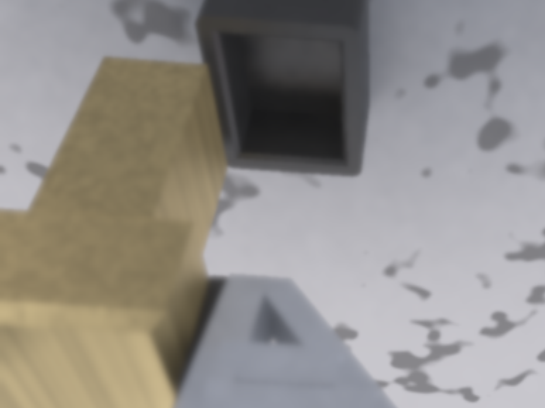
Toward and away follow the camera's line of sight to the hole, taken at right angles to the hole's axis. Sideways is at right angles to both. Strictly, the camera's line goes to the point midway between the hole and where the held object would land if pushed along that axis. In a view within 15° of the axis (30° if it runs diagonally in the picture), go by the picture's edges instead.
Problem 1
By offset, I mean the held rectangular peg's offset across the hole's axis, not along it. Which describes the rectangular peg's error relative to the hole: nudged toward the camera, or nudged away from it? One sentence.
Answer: It's nudged away from the camera.
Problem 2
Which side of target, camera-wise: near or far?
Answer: Far.
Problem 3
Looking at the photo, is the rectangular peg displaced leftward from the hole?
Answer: Yes
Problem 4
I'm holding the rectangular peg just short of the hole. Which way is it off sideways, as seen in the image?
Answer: Left.
